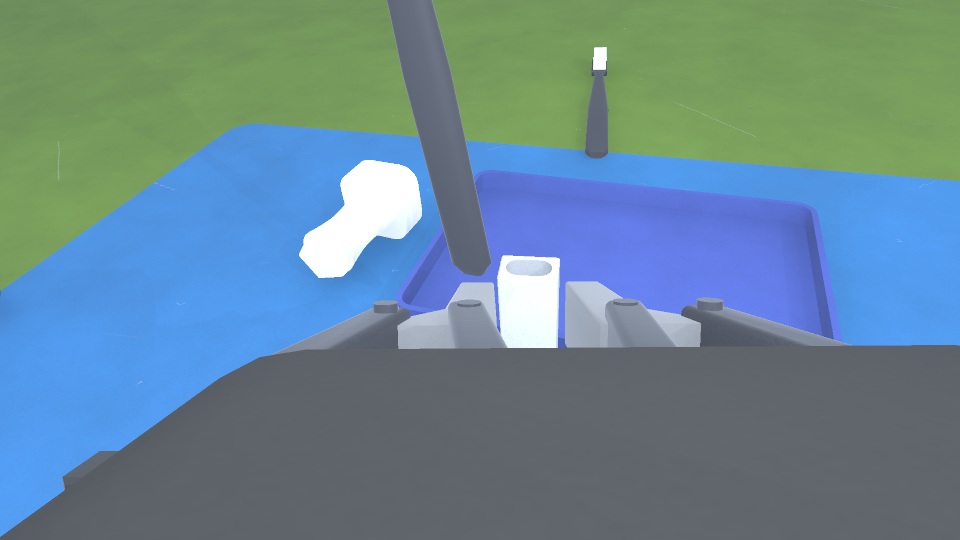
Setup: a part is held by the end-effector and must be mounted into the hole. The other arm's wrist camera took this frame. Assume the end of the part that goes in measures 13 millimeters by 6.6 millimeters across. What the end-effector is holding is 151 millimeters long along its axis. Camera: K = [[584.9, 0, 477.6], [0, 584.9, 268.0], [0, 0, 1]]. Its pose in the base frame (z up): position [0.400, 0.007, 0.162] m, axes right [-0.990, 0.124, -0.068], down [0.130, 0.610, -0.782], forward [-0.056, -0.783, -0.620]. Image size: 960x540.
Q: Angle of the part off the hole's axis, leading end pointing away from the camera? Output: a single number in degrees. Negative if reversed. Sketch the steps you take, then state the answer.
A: If it were straight, the part would be seen about 51° from end-on
It's seen about 53° from end-on
Its top leans 53 - 51 = 2° farther from the camera, so its leading end points closer to the camera
Answer: -2
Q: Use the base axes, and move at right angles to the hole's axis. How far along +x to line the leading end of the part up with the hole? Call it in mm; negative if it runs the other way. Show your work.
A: Move right ≈ 17.1 mm, along [-0.99, 0.12, 0.00]
Move farther from the camera ≈ 1.7 mm, along [-0.12, -0.99, 0.00]
x: 17.1 × -0.99 + 1.7 × -0.12 = -17.1 mm
Answer: -17.1
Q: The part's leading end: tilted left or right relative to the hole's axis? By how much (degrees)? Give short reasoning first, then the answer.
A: Leading end at x=473, y=271
50 mm back along its center line: x=437, y=119
If it were straight, that would be at x=459, y=118
The difference has a component of 22.4 px left
At about 3.89 px/mm, that's 22.4 / 3.89 = 5.8 mm
Its top leans asin(5.8 / 50) = 7° that way, so its leading end points right
Answer: 7° right
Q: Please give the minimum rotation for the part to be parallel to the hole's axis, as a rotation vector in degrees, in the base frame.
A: [-2, -6, 0]
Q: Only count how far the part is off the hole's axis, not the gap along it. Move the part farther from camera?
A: Yes
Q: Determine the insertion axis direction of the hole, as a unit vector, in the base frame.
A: [0.00, 0.00, -1.00]
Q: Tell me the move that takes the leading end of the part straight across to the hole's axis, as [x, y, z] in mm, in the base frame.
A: [-17.1, 0.4, 0.0]
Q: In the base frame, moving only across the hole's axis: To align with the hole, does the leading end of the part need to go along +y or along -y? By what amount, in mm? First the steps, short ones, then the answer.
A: Move right ≈ 17.1 mm, along [-0.99, 0.12, 0.00]
Move farther from the camera ≈ 1.7 mm, along [-0.12, -0.99, 0.00]
y: 17.1 × 0.12 + 1.7 × -0.99 = 0.4 mm
Answer: 0.4 mm +y
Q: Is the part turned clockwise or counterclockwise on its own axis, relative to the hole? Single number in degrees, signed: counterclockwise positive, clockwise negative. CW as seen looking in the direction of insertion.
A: -18
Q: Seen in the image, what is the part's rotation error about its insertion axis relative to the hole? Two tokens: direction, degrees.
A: clockwise 18
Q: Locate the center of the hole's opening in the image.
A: x=528, y=267
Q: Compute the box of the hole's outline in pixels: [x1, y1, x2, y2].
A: [506, 259, 551, 276]
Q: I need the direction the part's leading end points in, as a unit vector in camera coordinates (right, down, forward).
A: [0.18, 0.78, 0.59]
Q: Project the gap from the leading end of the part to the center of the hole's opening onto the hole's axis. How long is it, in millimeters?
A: 1.2 mm
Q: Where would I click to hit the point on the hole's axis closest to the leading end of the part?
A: x=528, y=264
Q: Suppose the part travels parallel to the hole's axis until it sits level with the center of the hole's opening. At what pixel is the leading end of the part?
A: x=474, y=274
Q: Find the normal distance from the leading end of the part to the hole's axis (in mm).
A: 17.2
